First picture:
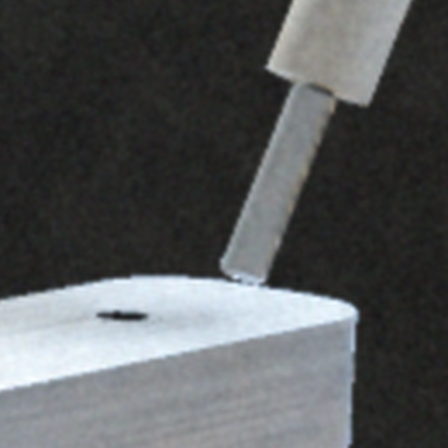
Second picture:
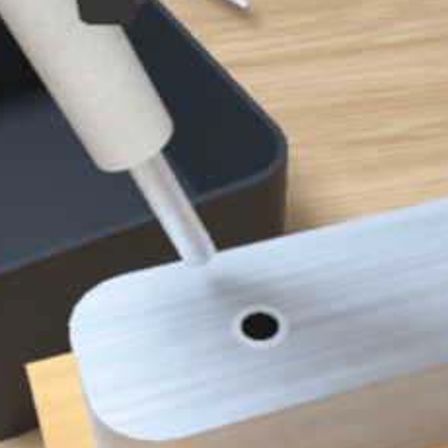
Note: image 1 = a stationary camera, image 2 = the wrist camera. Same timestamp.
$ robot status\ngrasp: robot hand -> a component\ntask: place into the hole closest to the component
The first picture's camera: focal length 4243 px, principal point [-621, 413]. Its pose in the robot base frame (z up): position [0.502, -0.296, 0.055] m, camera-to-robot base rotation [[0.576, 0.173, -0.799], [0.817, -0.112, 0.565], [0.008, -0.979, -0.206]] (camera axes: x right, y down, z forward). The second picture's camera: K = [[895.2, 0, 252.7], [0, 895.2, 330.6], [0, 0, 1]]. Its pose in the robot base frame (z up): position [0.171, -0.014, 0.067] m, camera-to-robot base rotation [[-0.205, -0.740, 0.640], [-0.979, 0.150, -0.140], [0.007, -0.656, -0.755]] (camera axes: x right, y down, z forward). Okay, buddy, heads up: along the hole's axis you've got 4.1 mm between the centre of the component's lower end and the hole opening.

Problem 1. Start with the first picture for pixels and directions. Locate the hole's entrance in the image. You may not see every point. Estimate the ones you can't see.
[122, 316]
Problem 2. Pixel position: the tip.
[239, 279]
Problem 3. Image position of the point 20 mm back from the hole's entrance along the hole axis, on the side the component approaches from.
[132, 90]
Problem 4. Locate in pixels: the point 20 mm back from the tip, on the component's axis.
[326, 64]
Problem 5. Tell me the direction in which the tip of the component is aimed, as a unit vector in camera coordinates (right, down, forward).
[-0.36, 0.93, 0.07]
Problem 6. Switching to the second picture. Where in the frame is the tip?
[201, 257]
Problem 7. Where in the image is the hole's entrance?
[260, 326]
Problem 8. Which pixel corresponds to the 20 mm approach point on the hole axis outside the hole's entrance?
[262, 196]
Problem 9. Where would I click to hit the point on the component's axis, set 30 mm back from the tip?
[76, 45]
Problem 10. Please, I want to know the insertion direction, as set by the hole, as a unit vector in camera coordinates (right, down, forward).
[-0.01, 0.66, 0.76]
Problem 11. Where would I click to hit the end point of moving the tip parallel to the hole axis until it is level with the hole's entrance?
[203, 281]
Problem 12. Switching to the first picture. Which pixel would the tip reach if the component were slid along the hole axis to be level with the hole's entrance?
[237, 325]
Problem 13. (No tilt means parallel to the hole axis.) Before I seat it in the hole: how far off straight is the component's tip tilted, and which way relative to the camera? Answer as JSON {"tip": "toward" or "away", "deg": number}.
{"tip": "toward", "deg": 11}
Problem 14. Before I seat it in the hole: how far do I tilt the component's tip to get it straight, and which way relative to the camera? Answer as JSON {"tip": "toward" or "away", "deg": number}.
{"tip": "away", "deg": 11}
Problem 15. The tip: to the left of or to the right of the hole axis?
right
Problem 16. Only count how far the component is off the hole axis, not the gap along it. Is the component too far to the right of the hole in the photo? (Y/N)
Y
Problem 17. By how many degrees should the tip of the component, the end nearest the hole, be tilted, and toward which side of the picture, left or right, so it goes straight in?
19° to the right
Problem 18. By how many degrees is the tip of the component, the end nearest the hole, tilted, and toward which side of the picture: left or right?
19° to the left
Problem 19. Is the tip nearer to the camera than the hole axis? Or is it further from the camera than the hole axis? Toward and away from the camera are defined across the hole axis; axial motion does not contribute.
nearer
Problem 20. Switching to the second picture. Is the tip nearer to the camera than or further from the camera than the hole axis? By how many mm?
further, 7.6 mm
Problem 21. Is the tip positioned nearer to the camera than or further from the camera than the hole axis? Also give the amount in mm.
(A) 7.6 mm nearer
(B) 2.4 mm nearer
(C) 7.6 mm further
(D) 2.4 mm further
C
